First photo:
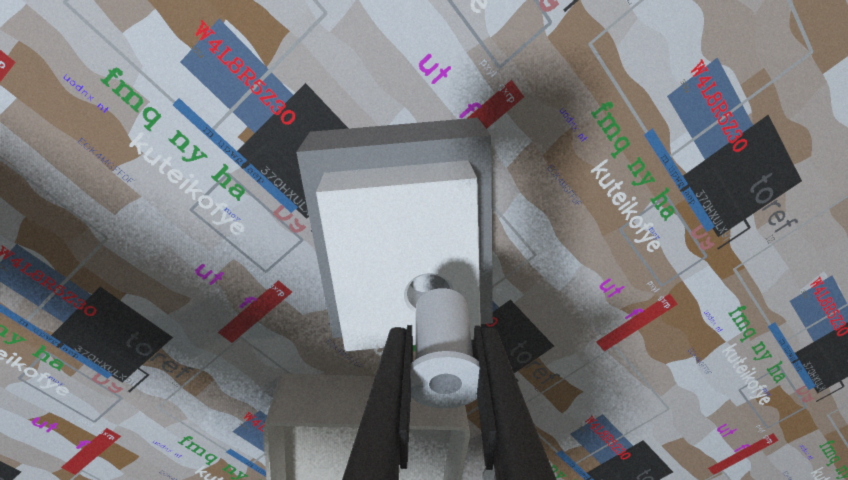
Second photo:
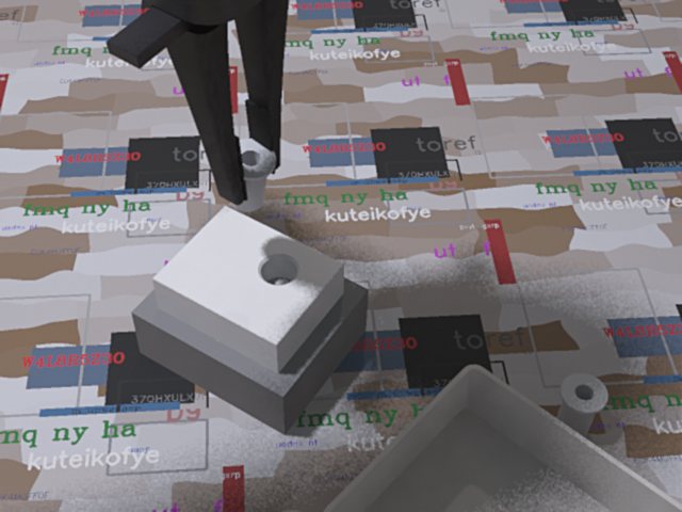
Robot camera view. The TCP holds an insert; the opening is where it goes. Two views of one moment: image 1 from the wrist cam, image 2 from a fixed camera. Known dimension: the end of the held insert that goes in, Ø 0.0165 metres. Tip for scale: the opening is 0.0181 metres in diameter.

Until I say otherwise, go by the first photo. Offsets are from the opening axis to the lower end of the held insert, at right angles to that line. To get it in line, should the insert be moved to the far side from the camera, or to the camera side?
To the far side from the camera, 18.7 mm.
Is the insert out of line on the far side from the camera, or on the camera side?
On the camera side, 18.7 mm.
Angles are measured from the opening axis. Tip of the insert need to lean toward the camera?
No
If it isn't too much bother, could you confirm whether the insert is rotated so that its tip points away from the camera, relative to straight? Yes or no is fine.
No
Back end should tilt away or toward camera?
toward
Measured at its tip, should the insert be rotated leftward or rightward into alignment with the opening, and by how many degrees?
Leftward, 4.1°
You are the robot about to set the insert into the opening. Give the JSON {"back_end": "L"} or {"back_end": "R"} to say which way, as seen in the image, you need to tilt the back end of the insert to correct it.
{"back_end": "R"}
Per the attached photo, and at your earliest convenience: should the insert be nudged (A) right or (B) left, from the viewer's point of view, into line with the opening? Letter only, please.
B
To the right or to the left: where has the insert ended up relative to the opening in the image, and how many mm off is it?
To the right, 3.8 mm
